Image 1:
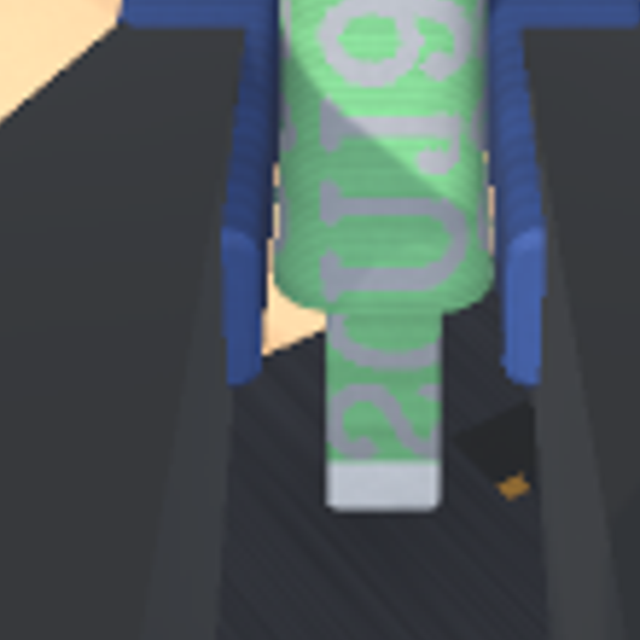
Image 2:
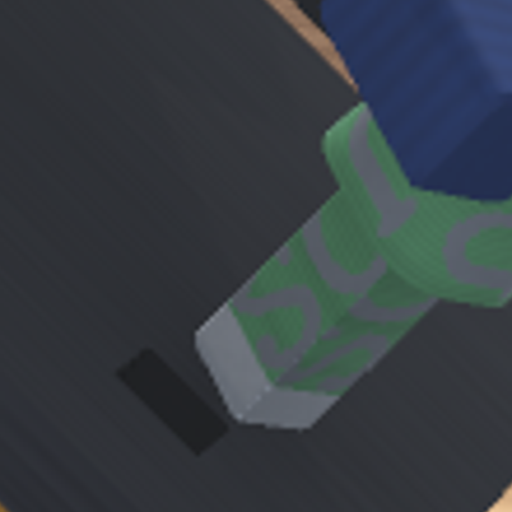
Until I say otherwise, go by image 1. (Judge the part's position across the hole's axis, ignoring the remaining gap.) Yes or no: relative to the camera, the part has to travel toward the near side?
No
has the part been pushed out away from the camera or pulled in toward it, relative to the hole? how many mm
pulled in toward the camera, 2 mm
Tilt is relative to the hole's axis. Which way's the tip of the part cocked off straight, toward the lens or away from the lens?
Toward
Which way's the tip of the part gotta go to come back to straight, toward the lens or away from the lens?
Away
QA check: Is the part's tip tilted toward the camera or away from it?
The tip is tilted 5° toward the camera.
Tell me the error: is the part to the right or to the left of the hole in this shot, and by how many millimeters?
To the left, 9 millimeters
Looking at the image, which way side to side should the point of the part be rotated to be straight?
Right
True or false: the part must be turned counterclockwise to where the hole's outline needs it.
True
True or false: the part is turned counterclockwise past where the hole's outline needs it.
False
